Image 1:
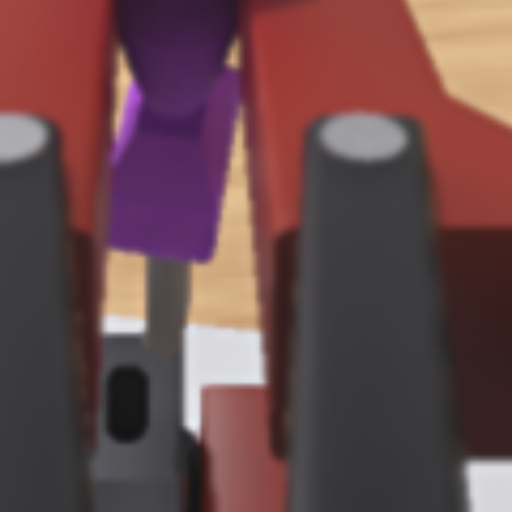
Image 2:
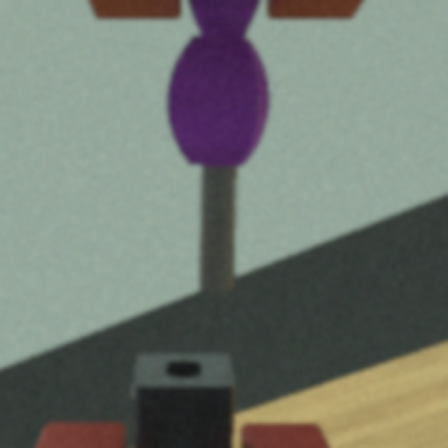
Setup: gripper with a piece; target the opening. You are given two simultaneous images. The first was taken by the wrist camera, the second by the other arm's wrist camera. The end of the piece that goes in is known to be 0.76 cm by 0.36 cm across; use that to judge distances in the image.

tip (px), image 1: [167, 321]
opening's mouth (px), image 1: [126, 403]
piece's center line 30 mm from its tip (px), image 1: [175, 72]
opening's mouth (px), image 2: [183, 368]
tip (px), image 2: [216, 287]
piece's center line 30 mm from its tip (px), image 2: [223, 14]
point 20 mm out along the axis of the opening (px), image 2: [184, 190]
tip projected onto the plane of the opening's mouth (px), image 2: [216, 365]
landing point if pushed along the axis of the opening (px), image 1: [167, 388]

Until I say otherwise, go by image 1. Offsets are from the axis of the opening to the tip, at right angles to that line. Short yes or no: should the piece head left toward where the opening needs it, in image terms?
Yes

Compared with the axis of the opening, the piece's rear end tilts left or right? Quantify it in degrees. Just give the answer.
right, 1°

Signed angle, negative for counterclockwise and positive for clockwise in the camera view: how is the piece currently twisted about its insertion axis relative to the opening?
9°

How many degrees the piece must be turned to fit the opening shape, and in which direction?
9° counterclockwise

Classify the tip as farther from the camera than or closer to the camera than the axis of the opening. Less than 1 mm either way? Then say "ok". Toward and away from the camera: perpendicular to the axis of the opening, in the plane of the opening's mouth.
farther

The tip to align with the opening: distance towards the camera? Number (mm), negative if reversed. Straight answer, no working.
1
